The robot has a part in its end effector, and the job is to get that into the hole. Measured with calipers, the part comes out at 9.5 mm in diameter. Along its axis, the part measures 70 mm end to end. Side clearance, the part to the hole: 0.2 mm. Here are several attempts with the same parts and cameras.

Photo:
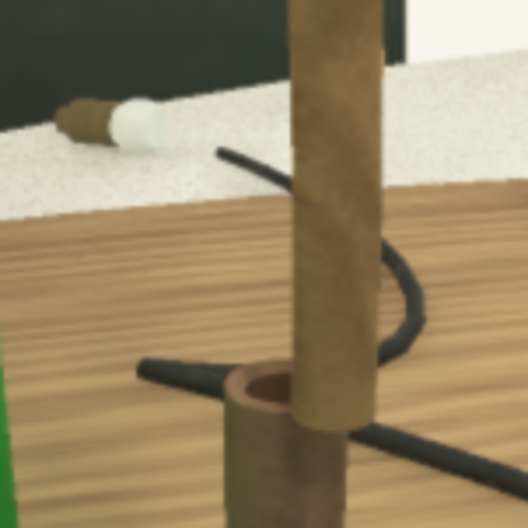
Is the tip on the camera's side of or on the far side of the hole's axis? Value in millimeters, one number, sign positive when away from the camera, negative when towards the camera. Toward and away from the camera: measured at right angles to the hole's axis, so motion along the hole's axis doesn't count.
-8.4

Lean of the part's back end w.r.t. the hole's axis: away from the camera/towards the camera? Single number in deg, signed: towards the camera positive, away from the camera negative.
0
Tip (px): (333,412)
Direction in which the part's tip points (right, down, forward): [0.07, 0.88, 0.47]
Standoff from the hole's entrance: 0.2 mm

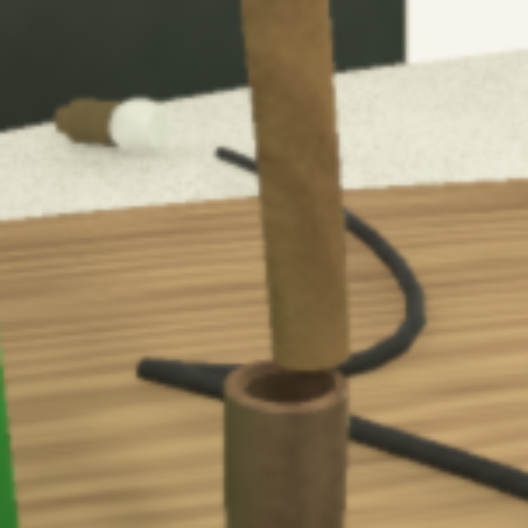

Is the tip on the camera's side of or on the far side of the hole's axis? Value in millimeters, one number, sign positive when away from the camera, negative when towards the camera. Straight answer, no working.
3.4
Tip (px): (311,354)
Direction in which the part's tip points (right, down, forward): [0.13, 0.88, 0.46]
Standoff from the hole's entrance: 2.2 mm

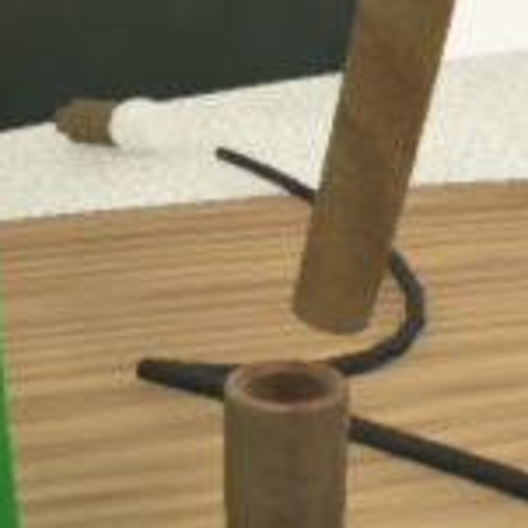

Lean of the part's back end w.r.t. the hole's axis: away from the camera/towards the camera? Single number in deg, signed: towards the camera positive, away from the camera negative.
13
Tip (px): (331,310)
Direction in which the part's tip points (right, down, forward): [-0.09, 0.73, 0.68]
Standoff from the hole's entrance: 9.1 mm

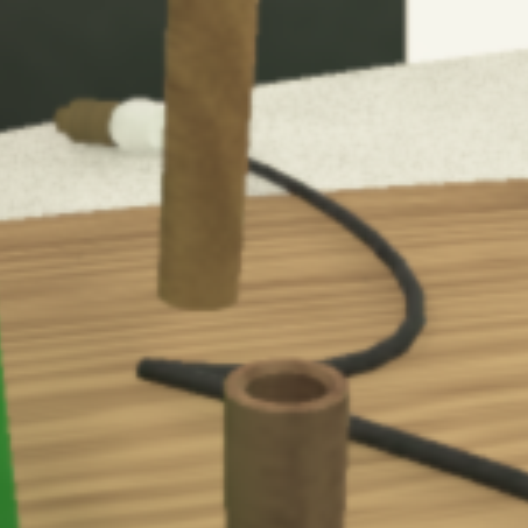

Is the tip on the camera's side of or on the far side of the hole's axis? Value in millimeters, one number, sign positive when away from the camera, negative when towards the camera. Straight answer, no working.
1.0

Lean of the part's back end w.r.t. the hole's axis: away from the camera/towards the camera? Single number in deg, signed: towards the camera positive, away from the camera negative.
3
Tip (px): (197,294)
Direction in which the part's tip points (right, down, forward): [-0.01, 0.85, 0.52]
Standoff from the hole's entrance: 10.8 mm

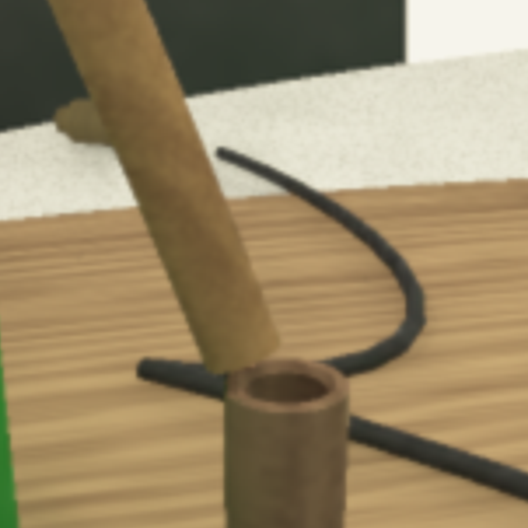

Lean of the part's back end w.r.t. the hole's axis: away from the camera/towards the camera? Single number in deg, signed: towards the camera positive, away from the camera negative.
-2
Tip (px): (243,353)
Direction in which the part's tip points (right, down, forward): [0.39, 0.84, 0.37]
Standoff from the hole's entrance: 3.7 mm

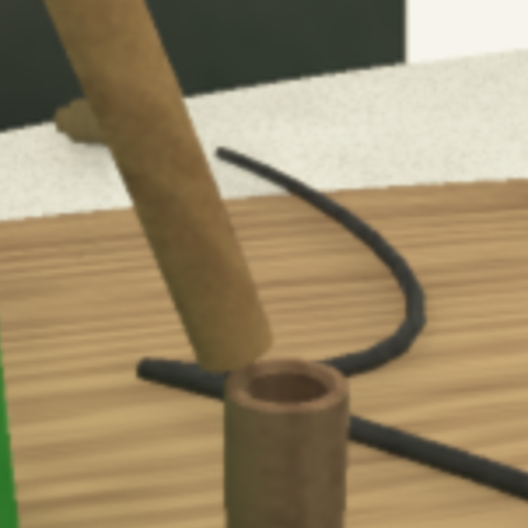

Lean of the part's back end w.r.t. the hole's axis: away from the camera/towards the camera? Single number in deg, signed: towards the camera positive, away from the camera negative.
6
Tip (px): (236,348)
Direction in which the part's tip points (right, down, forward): [0.38, 0.78, 0.49]
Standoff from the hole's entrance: 4.4 mm

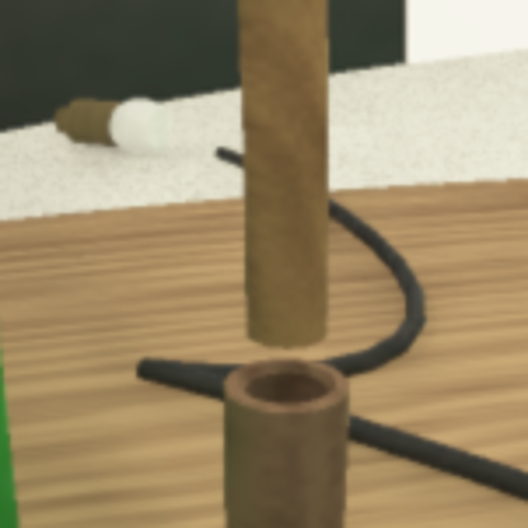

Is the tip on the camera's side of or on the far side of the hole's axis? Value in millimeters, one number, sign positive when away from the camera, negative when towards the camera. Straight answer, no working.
0.0

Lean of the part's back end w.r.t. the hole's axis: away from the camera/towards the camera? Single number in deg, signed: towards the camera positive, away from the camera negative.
0
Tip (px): (286,333)
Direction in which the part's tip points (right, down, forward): [0.07, 0.88, 0.47]
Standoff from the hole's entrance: 6.3 mm
